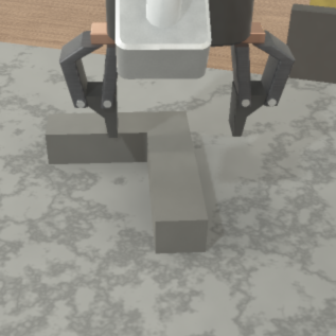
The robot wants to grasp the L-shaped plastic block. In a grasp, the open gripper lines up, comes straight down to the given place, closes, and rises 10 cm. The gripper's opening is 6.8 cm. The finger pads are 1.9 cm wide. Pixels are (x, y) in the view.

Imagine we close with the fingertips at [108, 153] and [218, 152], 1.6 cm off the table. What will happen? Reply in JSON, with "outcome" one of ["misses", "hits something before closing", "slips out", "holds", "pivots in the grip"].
{"outcome": "holds"}
